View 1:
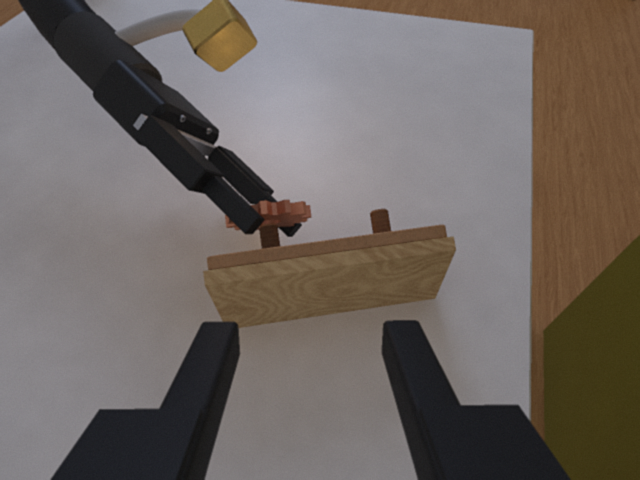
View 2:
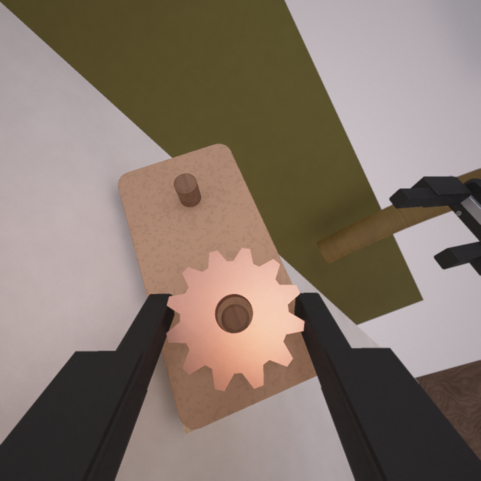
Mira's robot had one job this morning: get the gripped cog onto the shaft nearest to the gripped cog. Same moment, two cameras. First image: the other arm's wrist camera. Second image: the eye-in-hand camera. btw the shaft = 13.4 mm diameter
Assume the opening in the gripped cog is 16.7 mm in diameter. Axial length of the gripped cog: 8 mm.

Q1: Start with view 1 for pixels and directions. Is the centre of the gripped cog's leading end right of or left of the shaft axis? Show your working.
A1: Leading end at (269, 222), shaft at (268, 224)
Gap along the axis ≈ 1.5 mm
Pushed straight on, it lands at (269, 224)
Its miss has a component of 1.5 px right
Scale that way ≈ 1.43 px/mm
Offset = 1.5 / 1.43 = 1.0 mm
Final answer: Right

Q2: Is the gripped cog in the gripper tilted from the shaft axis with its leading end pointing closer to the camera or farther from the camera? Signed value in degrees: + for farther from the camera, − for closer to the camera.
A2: -2

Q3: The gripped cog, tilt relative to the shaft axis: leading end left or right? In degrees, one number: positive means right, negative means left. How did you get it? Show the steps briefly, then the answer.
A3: Leading end at (269, 222)
10 mm back along its center line: (267, 208)
If it were straight, that would be at (267, 208)
The difference has a component of 0.3 px right
At about 1.42 px/mm, that's 0.3 / 1.42 = 0.2 mm
Its rear end leans asin(0.2 / 10) = 1° that way, so its leading end points left
Final answer: -1
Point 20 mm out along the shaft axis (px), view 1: (264, 197)
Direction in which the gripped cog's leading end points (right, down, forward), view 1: [0.13, 0.98, -0.13]
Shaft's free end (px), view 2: (235, 318)
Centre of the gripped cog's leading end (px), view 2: (235, 315)
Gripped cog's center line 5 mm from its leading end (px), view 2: (234, 313)
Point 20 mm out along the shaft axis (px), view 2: (233, 313)
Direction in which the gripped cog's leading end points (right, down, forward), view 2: [0.06, 0.35, 0.93]
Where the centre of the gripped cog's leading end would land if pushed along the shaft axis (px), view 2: (235, 315)
